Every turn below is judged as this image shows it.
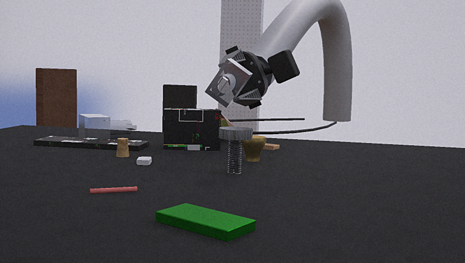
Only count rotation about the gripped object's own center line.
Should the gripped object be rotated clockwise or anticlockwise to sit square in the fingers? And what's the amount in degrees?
Clockwise, 31 degrees
